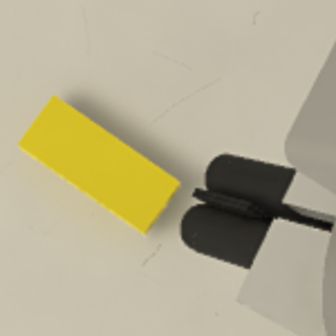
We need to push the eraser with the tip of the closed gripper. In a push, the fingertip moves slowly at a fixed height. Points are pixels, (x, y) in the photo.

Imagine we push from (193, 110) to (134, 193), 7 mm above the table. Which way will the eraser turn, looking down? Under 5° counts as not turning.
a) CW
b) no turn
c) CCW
a
